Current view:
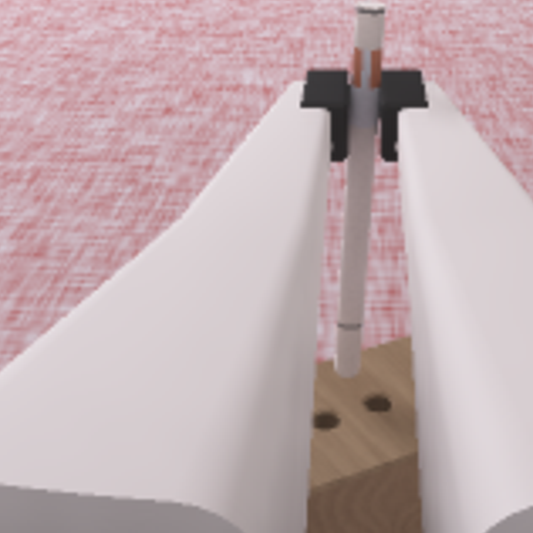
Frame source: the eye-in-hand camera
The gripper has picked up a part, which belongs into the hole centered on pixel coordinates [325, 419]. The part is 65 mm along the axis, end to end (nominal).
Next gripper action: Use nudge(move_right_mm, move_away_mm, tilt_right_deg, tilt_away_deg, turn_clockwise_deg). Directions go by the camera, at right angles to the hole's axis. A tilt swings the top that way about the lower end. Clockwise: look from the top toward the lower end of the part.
nudge(-3.6, -8.0, -4, 0, 0)
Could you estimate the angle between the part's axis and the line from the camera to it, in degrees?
55 degrees
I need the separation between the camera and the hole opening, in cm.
16.2 cm
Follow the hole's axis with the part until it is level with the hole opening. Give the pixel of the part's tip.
(346, 391)
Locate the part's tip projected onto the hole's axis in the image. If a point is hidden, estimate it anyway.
(325, 403)
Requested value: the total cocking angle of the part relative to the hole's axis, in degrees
4 degrees
